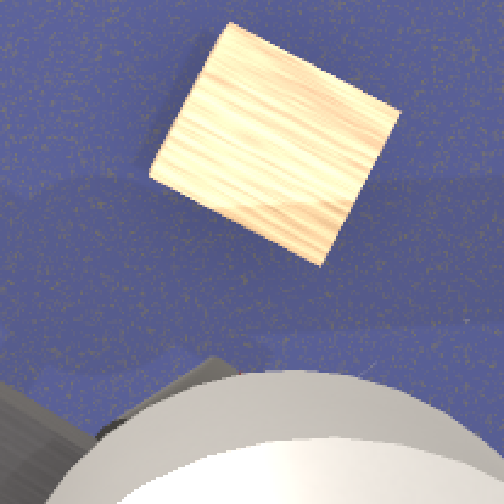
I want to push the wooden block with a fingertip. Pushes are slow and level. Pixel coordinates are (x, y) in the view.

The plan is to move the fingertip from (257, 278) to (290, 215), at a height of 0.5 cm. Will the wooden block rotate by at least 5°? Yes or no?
Yes
